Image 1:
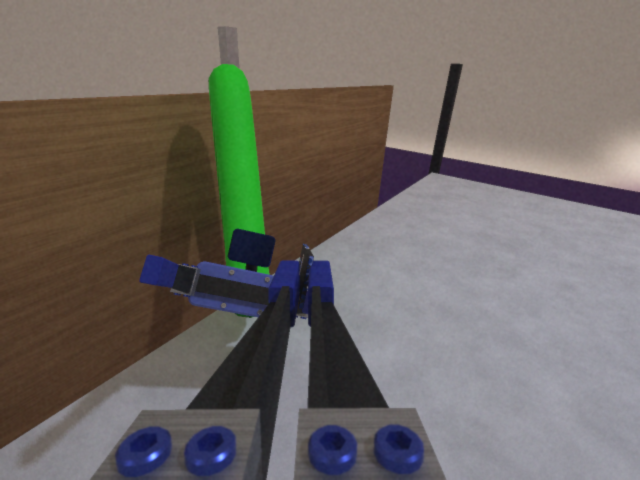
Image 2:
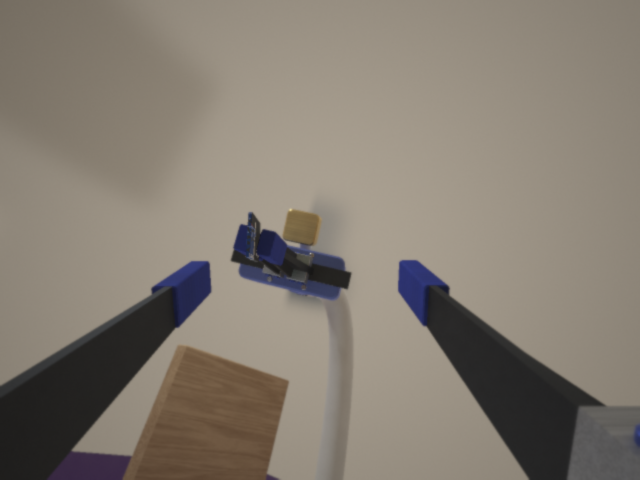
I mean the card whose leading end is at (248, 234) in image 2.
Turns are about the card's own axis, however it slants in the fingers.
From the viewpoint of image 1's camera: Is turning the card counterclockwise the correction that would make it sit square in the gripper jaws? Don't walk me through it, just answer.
Yes
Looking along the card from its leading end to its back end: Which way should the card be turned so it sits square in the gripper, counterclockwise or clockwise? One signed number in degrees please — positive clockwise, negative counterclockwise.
+12
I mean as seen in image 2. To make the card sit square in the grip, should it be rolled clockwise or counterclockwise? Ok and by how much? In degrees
Clockwise, 12°
